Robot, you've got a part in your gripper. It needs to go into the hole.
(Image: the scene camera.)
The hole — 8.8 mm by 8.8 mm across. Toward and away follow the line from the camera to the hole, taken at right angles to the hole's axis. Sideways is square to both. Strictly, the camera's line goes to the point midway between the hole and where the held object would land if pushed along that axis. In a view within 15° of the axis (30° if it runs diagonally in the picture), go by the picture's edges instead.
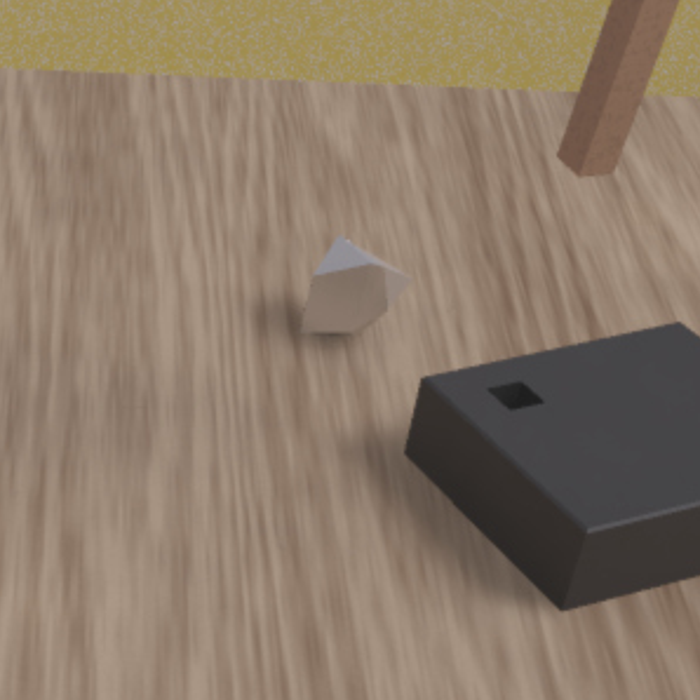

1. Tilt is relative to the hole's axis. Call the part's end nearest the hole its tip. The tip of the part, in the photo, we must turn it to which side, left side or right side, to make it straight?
right
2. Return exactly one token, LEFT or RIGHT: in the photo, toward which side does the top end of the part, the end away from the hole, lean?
RIGHT
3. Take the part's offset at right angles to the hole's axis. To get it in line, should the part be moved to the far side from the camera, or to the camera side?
To the far side from the camera, 1.9 mm.
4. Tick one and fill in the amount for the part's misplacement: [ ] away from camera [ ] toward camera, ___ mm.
Toward camera, 1.9 mm
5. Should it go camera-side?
No.
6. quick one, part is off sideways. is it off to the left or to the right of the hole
to the right
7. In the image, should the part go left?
Yes
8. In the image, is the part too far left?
No
